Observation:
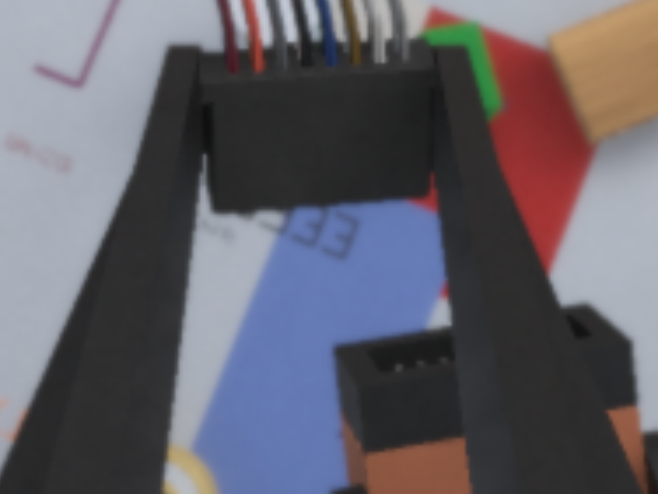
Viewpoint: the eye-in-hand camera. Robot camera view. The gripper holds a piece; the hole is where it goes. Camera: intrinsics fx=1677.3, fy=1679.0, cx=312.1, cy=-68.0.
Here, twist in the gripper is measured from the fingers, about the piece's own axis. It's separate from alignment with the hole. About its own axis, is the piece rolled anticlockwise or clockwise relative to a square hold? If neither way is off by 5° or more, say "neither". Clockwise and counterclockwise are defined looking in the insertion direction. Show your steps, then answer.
Across its leading end, its midline runs from (207, 199) to (424, 182)
Square in the fingers, that would run from (207, 191) to (427, 191)
So it's rolled about 9° anticlockwise
Answer: anticlockwise

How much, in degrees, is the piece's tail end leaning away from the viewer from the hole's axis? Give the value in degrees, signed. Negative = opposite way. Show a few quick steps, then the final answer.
If it were straight, the piece would be seen about 76° from end-on
It's seen about 61° from end-on
Its tail end leans 76 - 61 = 15° toward the viewer, so its leading end points away from the viewer
Answer: -15

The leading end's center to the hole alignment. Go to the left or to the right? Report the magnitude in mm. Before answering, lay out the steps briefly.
Leading end at (317, 191), hole at (478, 342)
Gap along the axis ≈ 19.2 mm
Pushed straight in, it lands at (337, 367)
Its miss has a component of 142.9 px to the left
Scale that way ≈ 9.38 px/mm
Offset = 142.9 / 9.38 = 15.2 mm
Answer: right, 15.2 mm

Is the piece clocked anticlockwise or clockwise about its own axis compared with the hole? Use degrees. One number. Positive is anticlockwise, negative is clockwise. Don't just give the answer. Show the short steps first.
Across its leading end, its midline runs from (207, 199) to (424, 182)
Matched to the hole, that would run from (208, 201) to (423, 181)
So it's rolled about 2° clockwise
Answer: -2

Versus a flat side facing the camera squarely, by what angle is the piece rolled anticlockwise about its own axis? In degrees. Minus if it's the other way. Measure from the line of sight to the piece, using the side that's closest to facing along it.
+9

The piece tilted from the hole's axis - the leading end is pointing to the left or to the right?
left

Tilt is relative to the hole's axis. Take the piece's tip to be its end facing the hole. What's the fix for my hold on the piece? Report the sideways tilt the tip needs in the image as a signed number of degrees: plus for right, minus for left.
6°

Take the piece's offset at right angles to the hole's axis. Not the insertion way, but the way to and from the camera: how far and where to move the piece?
3.2 mm farther from the camera
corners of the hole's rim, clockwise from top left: (364, 349), (570, 314), (594, 336), (380, 373)
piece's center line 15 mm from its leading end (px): (317, 59)
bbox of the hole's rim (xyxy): [364, 314, 594, 373]
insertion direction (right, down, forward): [0.11, 0.99, 0.09]
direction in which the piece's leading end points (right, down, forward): [0.00, 0.94, 0.34]
